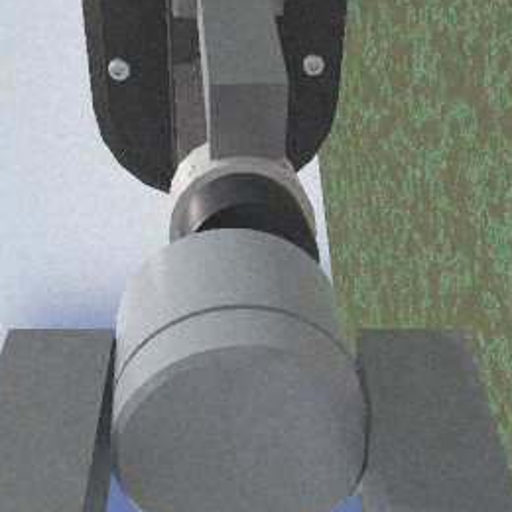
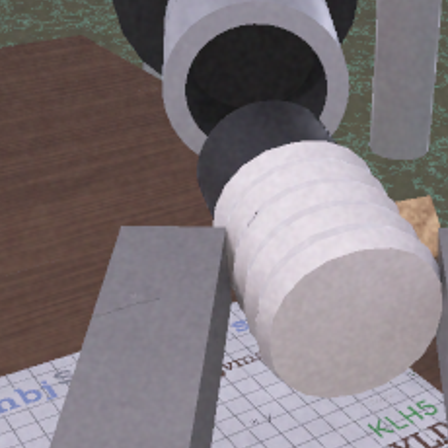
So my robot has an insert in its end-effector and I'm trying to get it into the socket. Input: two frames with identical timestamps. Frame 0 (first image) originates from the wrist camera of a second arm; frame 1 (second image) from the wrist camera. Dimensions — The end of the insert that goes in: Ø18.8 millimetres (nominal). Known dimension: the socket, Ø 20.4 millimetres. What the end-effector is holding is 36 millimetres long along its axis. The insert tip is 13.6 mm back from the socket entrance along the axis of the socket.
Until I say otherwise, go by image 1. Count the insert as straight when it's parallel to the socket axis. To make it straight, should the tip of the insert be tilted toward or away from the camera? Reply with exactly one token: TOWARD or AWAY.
AWAY

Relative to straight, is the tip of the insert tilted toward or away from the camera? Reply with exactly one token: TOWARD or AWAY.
TOWARD
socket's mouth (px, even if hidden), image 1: [228, 327]
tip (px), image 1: [250, 268]
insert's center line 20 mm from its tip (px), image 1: [240, 226]
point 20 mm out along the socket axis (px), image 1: [220, 246]
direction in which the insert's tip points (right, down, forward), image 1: [0.06, 0.43, -0.90]
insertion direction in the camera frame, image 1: [0.06, 0.61, -0.79]
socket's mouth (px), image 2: [257, 91]
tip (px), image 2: [263, 161]
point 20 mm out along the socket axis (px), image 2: [267, 161]
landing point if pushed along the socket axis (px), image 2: [257, 114]
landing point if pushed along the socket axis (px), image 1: [258, 325]

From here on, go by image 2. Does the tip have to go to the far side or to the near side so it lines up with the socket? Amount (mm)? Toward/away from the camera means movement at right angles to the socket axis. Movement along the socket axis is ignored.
4 mm to the near side

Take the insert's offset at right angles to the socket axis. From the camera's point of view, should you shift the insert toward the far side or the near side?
The near side
